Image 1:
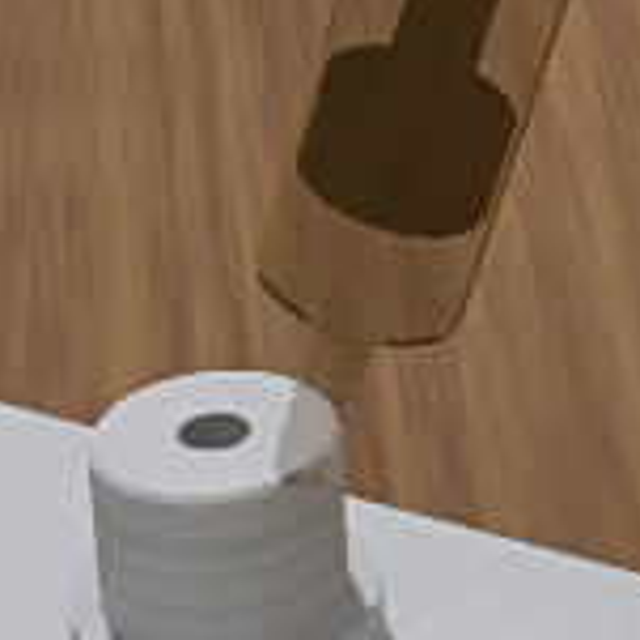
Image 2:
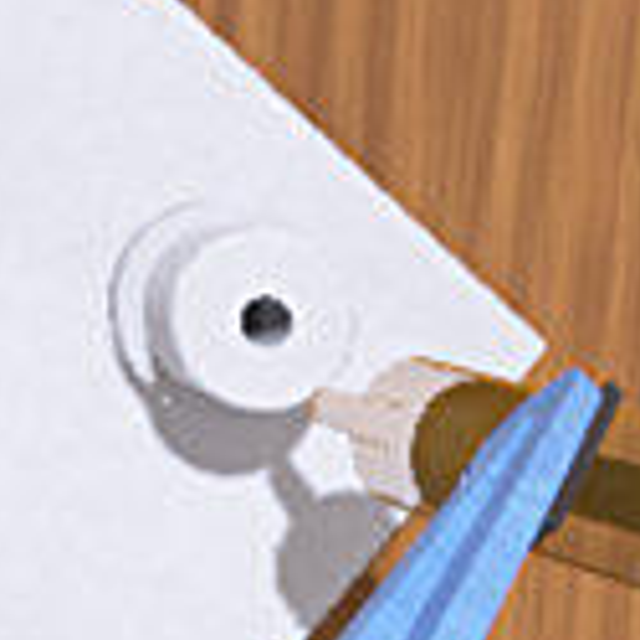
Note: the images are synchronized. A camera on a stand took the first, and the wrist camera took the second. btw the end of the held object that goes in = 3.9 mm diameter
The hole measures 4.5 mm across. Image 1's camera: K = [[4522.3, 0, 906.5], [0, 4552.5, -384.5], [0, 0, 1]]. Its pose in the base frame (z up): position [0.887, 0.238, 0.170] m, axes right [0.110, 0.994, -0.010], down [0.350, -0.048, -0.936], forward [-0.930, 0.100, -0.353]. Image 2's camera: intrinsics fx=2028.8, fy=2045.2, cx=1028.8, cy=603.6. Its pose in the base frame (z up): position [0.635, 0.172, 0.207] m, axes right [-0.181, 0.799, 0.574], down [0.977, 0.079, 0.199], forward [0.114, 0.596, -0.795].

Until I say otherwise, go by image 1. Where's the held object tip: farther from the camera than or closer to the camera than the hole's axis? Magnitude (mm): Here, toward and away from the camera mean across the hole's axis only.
6.6 mm closer
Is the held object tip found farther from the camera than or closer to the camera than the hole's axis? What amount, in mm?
6.6 mm closer
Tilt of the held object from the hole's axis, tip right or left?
Left
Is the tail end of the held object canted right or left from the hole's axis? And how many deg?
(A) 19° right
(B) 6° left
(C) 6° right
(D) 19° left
A
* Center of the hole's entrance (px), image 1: (213, 431)
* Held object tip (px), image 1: (298, 471)
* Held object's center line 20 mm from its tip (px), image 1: (392, 182)
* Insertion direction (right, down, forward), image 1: [0.01, 0.94, 0.35]
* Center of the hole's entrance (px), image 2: (266, 322)
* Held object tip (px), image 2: (320, 405)
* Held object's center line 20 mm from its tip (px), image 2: (469, 449)
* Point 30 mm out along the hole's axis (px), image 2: (379, 358)
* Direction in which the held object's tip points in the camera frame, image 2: [-0.80, -0.23, 0.55]
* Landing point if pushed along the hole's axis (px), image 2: (318, 404)
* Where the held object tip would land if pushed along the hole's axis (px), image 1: (299, 480)
